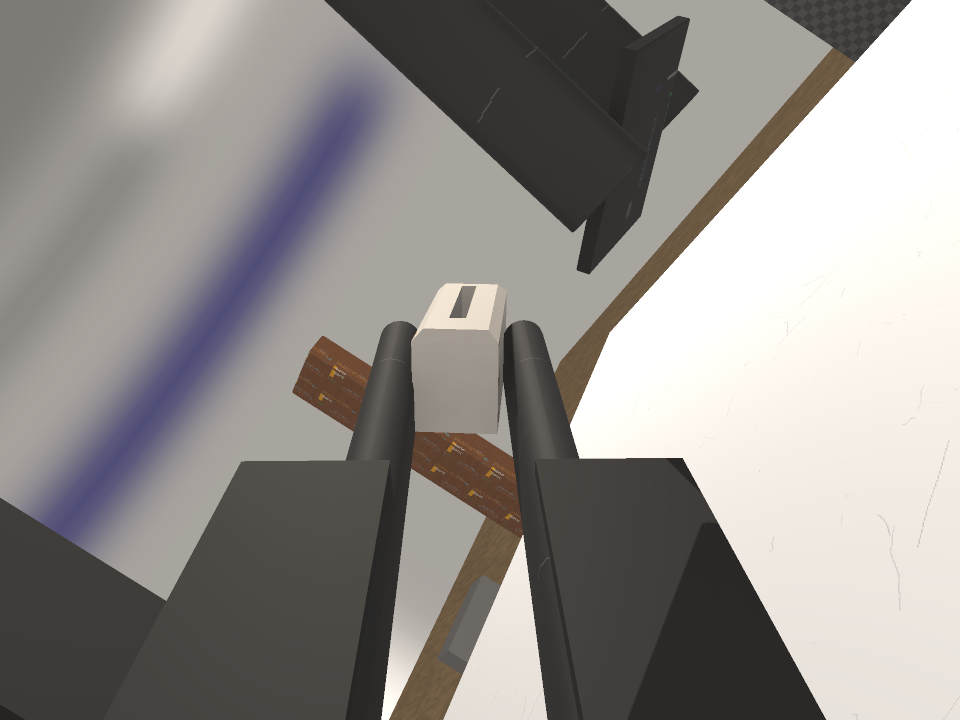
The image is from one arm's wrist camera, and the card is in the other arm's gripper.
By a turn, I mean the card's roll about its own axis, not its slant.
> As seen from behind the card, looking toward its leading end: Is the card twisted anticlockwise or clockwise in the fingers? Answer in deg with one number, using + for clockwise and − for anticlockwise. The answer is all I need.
3
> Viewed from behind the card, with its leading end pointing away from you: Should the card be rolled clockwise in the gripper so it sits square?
no
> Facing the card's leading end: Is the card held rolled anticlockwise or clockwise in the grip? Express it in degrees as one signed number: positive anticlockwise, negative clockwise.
3
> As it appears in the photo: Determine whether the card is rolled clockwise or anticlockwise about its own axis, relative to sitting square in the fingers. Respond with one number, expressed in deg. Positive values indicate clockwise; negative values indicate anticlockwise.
3
